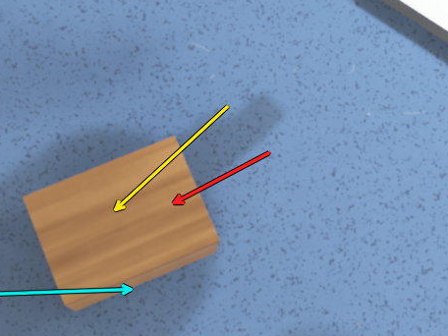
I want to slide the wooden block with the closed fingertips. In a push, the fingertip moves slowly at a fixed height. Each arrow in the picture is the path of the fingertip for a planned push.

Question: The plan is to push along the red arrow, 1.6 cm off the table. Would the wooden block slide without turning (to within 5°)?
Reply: Yes
